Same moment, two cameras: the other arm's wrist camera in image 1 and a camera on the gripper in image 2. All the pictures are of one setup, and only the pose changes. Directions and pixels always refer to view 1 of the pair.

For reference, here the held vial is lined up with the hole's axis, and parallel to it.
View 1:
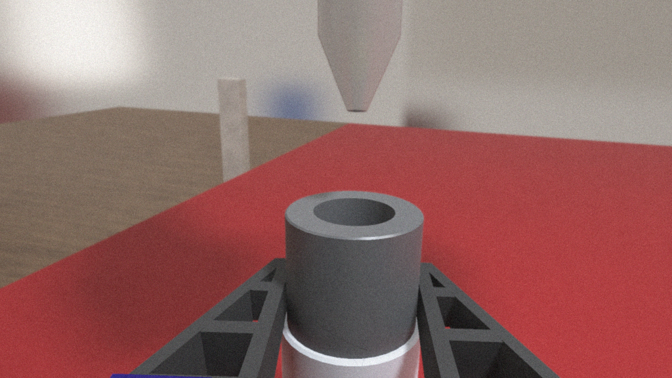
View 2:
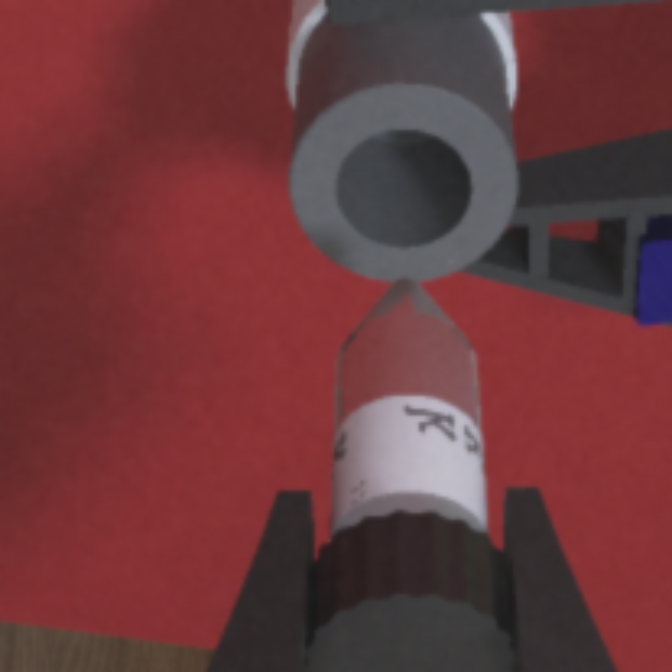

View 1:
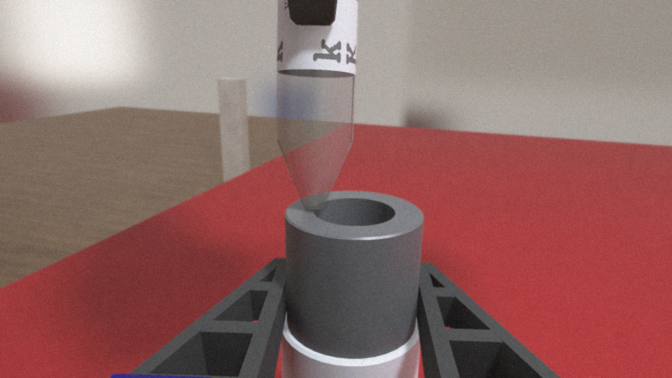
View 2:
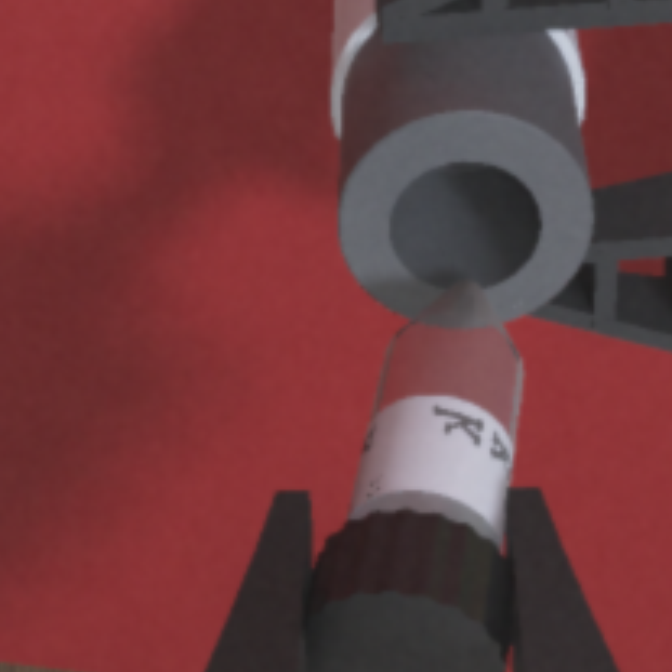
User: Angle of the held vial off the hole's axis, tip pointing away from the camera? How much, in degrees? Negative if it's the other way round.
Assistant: -8
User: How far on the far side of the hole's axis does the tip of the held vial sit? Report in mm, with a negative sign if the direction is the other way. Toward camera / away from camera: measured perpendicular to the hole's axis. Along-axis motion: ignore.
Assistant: 1
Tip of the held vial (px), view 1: (313, 207)
